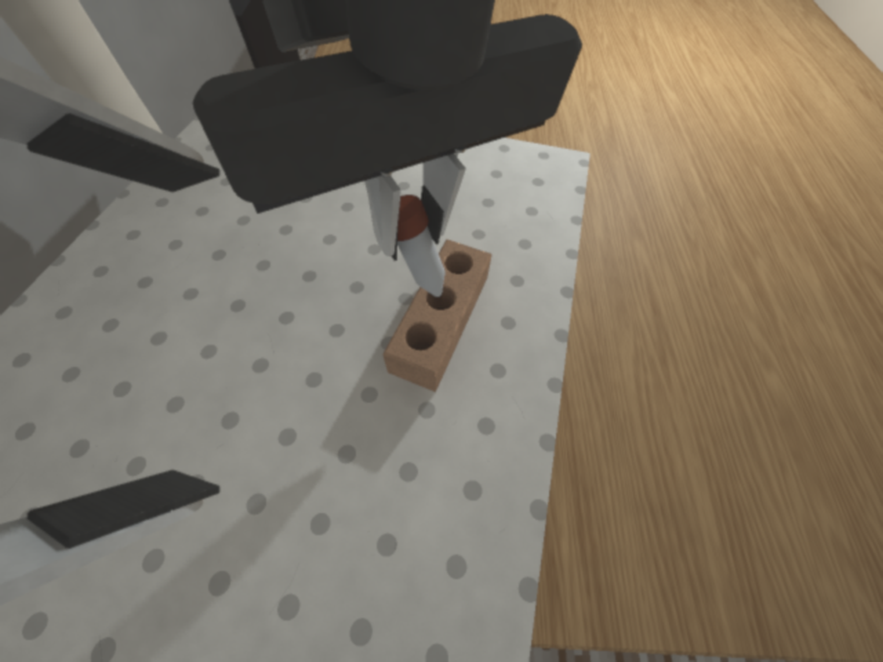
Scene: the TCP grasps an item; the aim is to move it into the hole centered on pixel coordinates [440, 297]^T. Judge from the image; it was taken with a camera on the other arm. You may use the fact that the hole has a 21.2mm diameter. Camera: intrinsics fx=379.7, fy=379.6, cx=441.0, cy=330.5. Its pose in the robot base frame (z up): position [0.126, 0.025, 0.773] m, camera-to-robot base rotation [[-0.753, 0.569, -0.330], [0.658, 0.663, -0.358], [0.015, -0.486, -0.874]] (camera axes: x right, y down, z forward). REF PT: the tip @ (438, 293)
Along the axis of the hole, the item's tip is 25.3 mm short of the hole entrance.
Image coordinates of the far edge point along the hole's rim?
(440, 285)
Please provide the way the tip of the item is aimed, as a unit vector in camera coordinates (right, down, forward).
[0.28, 0.57, 0.77]
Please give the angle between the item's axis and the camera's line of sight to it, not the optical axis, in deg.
45
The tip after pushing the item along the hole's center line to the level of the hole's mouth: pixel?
(437, 314)
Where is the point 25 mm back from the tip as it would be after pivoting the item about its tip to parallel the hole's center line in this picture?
(438, 269)
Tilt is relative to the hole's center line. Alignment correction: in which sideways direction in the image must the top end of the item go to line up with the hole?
Right
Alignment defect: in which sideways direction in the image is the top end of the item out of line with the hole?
Left
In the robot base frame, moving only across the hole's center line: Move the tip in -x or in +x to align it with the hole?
-x
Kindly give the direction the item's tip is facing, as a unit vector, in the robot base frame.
[-0.14, 0.28, -0.95]
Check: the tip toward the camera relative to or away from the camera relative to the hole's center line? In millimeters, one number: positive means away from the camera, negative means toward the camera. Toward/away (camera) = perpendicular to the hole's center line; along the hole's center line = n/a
-14.6
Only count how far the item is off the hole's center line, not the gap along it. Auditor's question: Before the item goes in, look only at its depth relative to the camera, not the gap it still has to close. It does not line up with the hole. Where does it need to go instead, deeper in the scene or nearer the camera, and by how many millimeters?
Deeper in the scene, 14.6 mm
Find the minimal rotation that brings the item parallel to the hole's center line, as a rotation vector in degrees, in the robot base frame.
[-17, -8, 0]
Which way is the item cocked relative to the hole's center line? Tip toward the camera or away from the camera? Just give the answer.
toward
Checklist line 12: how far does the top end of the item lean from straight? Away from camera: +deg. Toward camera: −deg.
7°
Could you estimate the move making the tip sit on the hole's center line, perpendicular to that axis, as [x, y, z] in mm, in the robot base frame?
[-11.0, -9.7, 0.0]
